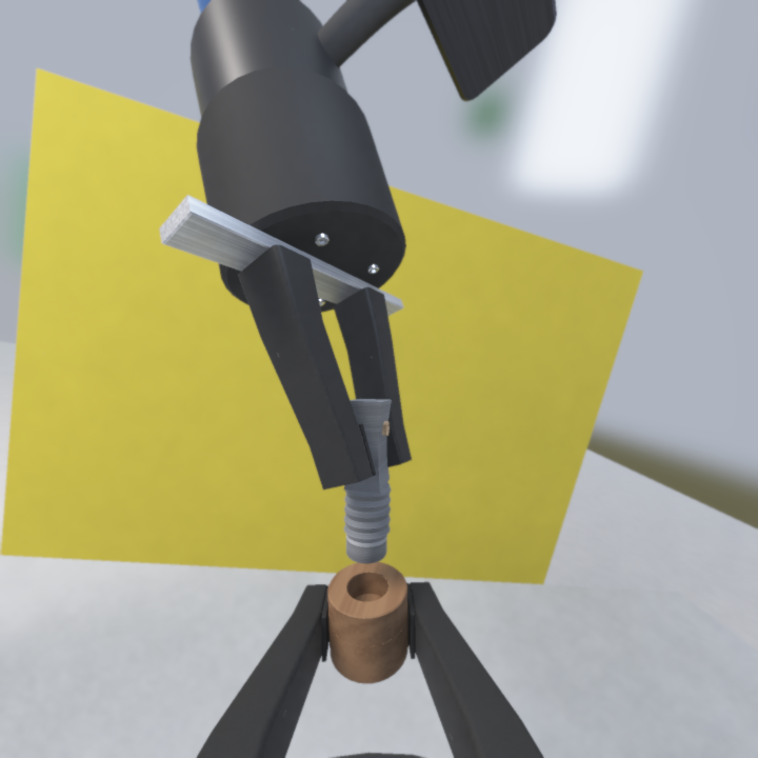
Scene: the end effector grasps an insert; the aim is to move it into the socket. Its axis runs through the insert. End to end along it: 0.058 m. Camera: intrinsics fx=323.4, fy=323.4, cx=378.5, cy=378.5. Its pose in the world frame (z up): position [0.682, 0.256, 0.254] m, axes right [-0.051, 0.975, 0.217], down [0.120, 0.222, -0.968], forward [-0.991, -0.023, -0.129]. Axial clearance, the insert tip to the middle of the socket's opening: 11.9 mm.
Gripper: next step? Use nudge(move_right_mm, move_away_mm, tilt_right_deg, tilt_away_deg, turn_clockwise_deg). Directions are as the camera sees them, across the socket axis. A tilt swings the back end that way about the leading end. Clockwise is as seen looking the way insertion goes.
nudge(0.2, -1.6, -3, -5, 0)

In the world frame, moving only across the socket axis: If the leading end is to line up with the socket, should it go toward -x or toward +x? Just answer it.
+x

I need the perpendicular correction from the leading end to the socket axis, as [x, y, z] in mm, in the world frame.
[1.6, 0.3, 0.2]

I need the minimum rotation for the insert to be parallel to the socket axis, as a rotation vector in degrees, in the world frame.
[2, 5, 1]
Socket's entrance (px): [367, 585]
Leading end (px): [366, 553]
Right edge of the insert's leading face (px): [385, 552]
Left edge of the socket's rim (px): [347, 586]
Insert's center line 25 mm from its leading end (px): [368, 487]
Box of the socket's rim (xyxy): [347, 571, 388, 601]
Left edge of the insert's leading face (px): [347, 553]
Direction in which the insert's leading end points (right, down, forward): [-0.02, 1.00, -0.01]
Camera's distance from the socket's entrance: 14.6 cm
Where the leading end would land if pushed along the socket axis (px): [367, 582]
